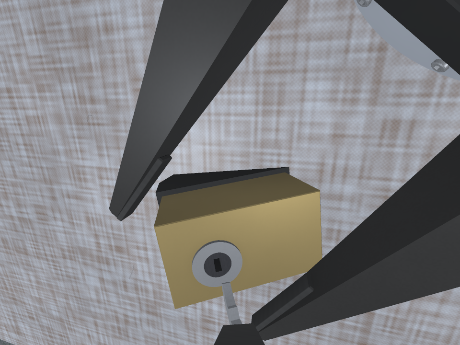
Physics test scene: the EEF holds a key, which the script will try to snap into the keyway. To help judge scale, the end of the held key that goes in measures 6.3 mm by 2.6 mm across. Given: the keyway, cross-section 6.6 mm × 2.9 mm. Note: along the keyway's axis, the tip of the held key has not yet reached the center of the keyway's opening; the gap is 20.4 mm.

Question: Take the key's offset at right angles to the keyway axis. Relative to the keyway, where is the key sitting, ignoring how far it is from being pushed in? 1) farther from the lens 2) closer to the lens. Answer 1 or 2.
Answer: 2

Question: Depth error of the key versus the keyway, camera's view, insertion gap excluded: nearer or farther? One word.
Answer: nearer

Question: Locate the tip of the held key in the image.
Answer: (225, 284)

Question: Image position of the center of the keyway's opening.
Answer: (217, 265)

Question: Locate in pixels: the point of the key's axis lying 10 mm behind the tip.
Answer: (231, 308)

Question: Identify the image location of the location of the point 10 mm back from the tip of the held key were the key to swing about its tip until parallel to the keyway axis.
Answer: (231, 308)

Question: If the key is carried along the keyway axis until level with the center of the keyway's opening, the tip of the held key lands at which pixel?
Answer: (216, 251)

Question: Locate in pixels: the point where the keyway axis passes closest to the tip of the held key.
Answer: (226, 301)

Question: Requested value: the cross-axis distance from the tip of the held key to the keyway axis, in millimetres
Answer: 7 mm
